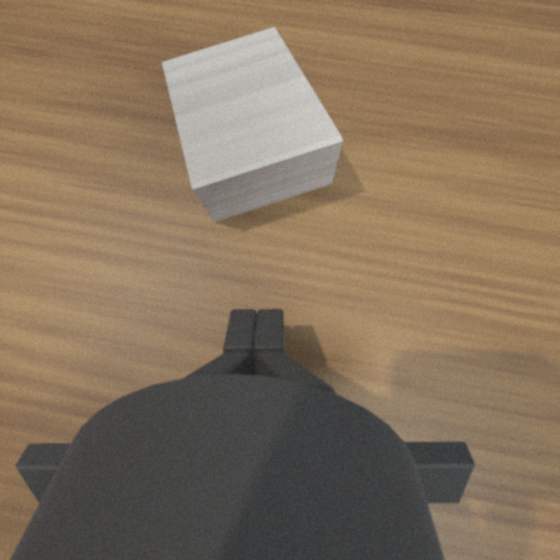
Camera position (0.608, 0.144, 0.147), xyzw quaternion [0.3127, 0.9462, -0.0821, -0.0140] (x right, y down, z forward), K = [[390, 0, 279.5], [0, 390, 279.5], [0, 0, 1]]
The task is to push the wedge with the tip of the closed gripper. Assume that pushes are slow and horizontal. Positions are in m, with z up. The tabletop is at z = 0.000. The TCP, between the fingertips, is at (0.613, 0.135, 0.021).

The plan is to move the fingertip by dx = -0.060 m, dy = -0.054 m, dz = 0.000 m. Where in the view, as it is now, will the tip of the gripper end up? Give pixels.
(305, 106)

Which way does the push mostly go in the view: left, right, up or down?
up

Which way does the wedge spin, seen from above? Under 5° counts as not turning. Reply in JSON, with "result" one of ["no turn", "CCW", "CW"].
{"result": "CCW"}
